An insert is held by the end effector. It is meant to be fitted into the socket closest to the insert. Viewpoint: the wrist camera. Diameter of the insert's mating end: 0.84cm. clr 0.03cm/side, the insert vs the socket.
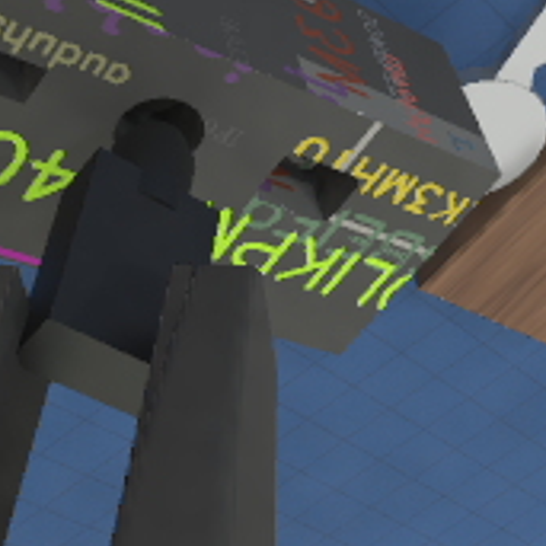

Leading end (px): (158,139)
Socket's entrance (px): (159,133)
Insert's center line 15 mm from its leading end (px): (130,247)
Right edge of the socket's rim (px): (204,124)
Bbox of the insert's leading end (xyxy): [132, 120, 184, 158]
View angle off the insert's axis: 43.2°
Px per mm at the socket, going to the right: 10.1
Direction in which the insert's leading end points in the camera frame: [0.00, -0.69, 0.72]
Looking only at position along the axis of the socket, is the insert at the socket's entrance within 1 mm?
Yes
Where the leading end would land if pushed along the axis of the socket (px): (157,134)
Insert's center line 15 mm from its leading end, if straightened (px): (179,243)
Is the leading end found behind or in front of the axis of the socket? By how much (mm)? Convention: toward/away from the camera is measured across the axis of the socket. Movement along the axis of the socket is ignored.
Behind, 0.1 mm
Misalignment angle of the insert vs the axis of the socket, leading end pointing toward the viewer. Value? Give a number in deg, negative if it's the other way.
-0.5
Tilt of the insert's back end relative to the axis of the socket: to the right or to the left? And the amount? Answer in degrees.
Left, 16.9°
